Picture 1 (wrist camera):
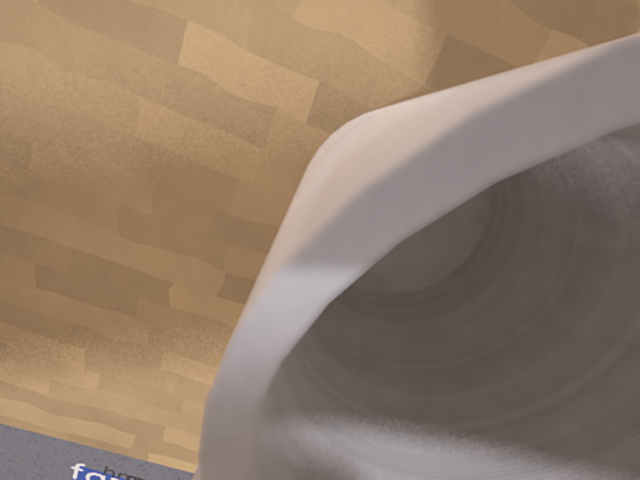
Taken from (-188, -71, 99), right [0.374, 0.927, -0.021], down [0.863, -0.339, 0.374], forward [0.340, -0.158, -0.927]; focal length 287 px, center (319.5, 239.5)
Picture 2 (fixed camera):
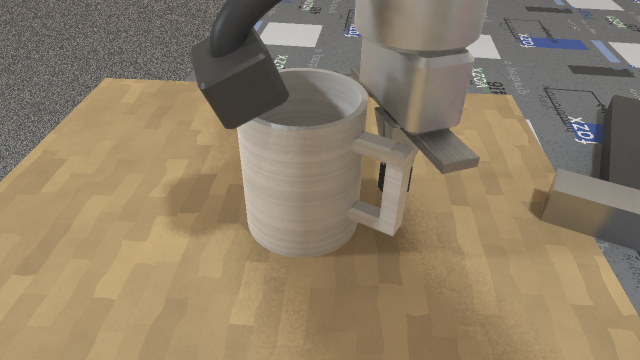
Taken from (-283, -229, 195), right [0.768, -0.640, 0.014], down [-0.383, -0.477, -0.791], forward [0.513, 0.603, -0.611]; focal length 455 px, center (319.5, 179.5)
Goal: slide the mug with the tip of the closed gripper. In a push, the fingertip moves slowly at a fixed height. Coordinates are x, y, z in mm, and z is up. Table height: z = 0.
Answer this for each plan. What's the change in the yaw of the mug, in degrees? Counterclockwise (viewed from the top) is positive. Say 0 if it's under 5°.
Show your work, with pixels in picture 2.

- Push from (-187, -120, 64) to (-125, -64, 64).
Center of mass: (311, 173)
Path: (324, 215) to (343, 119)
Looking along the push, its line passes 15 mm right of the center of mass.
Pushing on the right turns it counterclockwise.
Answer: 34
